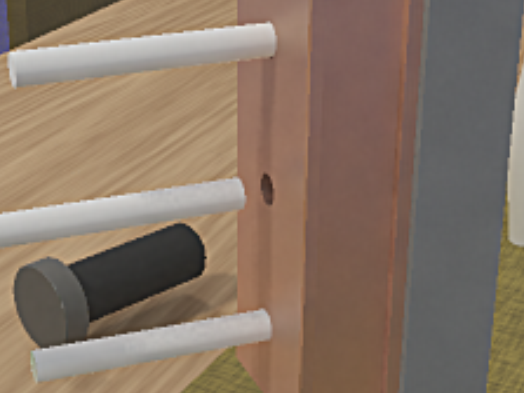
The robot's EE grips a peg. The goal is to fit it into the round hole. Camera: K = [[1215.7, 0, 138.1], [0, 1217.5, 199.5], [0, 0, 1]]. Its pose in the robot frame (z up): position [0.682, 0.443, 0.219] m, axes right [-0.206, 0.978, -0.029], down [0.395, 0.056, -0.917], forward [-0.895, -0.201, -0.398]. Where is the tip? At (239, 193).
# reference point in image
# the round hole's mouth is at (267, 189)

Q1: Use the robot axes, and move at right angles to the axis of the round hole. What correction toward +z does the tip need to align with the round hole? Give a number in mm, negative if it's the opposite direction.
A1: 0.0

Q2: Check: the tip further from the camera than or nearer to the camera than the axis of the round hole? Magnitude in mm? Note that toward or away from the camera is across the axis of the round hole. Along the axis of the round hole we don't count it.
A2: 0.0 mm

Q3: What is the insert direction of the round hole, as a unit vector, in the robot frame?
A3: [-0.48, 0.88, 0.00]

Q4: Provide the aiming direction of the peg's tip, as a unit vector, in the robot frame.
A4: [-0.48, 0.88, 0.01]

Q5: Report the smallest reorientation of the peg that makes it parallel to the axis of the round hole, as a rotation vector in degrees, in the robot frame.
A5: [0, 0, 0]

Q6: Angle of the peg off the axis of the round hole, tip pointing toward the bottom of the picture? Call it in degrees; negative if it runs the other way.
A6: -0.3
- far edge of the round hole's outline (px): (261, 190)
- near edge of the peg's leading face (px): (244, 192)
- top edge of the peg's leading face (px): (236, 177)
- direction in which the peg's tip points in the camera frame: [0.96, -0.15, 0.25]
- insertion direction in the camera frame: [0.96, -0.14, 0.26]
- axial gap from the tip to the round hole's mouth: 5.9 mm
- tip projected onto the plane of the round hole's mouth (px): (267, 189)
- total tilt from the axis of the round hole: 0.4°
